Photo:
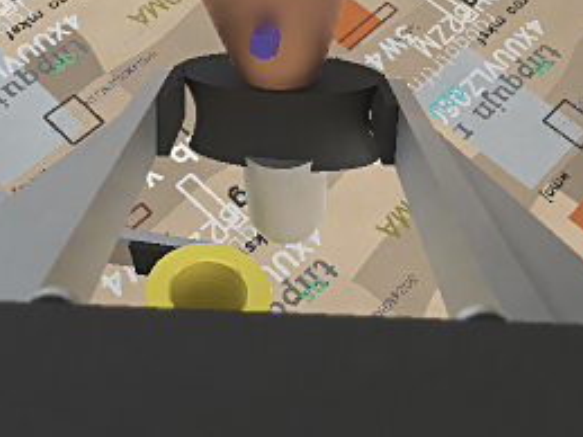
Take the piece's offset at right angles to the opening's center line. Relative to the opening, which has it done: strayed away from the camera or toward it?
away

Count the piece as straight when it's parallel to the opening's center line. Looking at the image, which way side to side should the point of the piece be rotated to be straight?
Left

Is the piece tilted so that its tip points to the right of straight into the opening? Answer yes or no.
yes

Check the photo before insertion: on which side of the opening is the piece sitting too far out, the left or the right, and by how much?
The right, 17 mm

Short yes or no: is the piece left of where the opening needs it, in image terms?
No
